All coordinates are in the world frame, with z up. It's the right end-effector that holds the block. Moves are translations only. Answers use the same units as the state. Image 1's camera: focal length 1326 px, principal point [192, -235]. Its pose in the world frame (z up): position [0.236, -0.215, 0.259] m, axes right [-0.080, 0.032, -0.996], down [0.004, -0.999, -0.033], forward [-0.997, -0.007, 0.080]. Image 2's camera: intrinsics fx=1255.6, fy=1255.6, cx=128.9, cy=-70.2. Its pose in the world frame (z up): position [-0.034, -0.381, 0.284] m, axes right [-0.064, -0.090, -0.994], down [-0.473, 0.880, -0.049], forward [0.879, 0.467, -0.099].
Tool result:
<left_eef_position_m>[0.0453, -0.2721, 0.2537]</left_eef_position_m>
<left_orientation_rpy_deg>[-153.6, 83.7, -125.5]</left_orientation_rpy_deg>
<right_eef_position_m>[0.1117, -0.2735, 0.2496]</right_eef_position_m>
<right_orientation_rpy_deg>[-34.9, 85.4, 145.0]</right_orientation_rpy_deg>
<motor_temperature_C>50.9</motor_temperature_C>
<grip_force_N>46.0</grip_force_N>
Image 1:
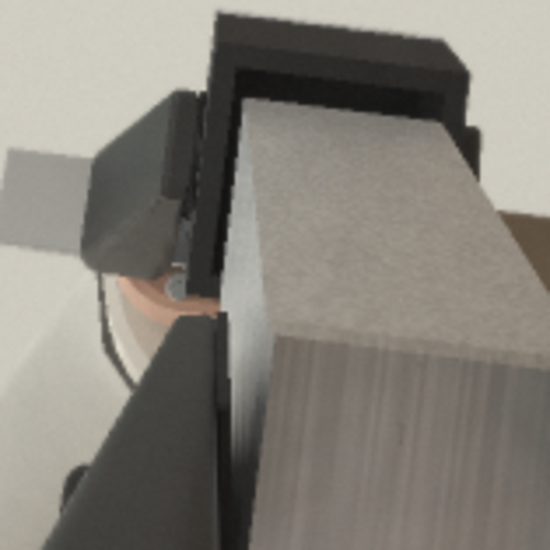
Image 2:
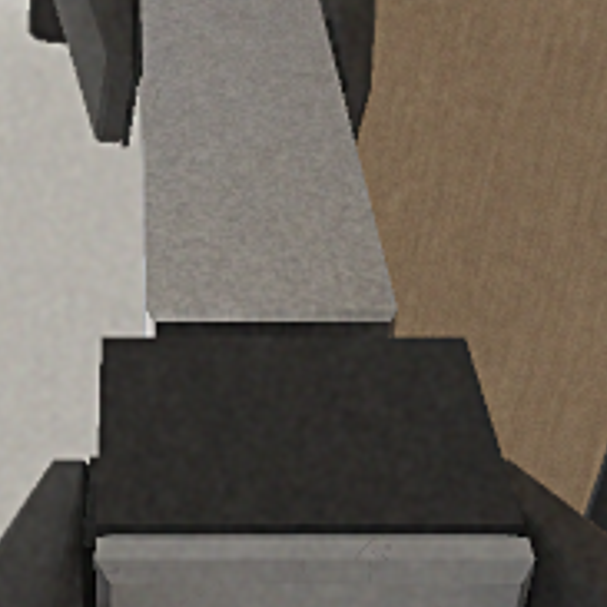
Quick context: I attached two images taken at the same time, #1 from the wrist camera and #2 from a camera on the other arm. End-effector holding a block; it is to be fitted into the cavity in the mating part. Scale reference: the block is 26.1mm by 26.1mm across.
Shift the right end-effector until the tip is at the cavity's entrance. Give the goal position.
[0.1052, -0.2728, 0.2498]

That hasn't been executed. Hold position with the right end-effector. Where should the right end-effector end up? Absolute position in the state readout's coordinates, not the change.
[0.1117, -0.2735, 0.2496]
